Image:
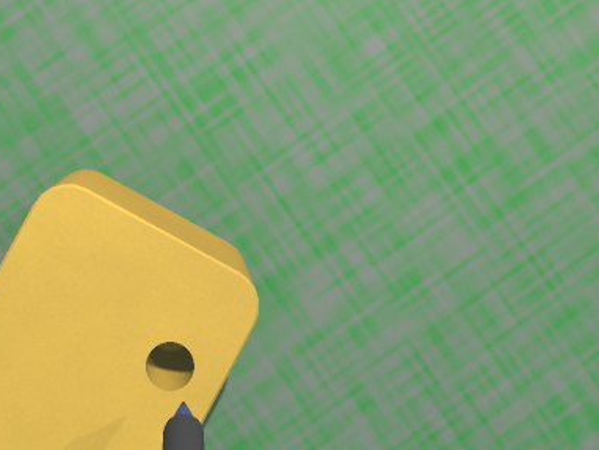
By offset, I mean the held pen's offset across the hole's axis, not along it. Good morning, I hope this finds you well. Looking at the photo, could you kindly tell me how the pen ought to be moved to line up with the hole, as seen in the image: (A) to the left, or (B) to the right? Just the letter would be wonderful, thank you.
A
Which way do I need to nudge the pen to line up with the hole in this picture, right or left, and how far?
Left, 3.3 mm
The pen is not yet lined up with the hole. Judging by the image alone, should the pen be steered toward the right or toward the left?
Toward the left
